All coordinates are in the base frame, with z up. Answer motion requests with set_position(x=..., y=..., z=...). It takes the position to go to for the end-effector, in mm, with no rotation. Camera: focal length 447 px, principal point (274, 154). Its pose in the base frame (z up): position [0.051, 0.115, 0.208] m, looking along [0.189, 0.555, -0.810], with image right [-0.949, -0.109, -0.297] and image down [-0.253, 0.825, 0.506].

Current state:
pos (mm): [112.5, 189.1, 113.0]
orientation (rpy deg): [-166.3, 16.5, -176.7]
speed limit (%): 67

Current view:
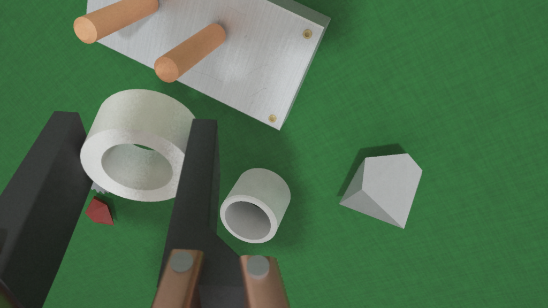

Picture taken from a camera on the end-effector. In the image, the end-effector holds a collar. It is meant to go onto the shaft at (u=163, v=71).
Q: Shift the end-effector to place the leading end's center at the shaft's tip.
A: set_position(x=128.1, y=188.2, z=76.3)
